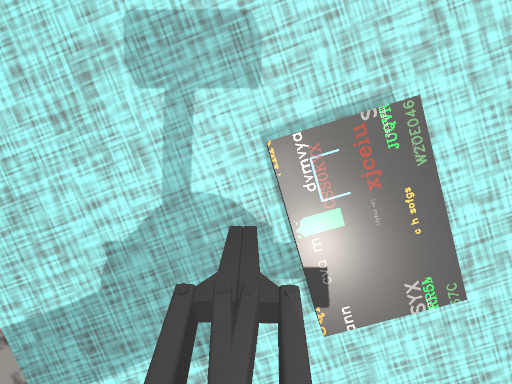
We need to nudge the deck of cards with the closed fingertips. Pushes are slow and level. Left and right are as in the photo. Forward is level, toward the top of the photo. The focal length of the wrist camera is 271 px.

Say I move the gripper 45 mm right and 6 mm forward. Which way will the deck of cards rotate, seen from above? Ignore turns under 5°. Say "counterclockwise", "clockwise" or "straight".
straight

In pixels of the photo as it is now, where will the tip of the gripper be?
(331, 225)

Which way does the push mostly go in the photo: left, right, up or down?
right

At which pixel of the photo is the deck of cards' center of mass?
(361, 218)

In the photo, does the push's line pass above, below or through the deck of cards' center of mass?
Through it

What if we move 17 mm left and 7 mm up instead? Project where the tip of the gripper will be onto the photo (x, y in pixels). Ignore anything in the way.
(207, 240)

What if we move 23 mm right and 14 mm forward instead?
(289, 210)
